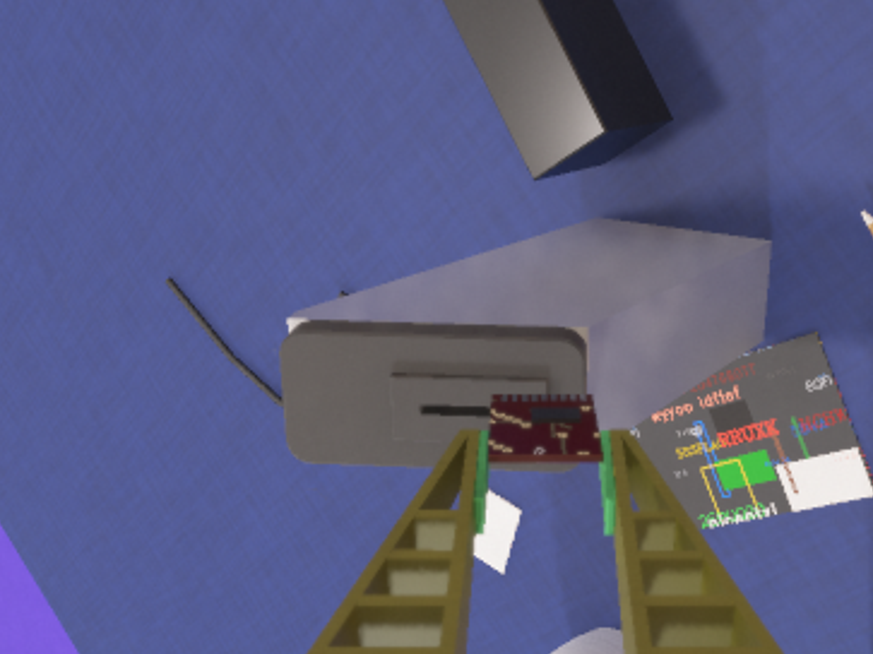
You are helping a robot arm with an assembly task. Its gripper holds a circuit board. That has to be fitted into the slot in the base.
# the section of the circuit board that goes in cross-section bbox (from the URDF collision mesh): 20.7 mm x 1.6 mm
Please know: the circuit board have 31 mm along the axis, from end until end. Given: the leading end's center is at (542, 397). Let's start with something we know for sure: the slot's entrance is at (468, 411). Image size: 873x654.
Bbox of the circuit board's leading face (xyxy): [491, 393, 592, 401]
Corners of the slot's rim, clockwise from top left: (420, 404), (517, 407), (517, 417), (420, 414)
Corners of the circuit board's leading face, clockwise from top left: (491, 394), (592, 393), (591, 400), (491, 401)
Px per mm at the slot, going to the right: 4.6
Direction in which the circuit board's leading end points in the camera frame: [-0.02, -0.34, 0.94]
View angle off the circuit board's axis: 21°
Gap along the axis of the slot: 10.1 mm
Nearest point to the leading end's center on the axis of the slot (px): (462, 429)
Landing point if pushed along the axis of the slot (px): (544, 380)
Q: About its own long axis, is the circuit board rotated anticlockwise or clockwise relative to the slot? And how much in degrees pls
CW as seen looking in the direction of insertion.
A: 1° anticlockwise
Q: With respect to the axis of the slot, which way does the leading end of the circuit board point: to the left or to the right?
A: Left
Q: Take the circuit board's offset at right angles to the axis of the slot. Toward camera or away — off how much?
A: 11.5 mm toward the camera.
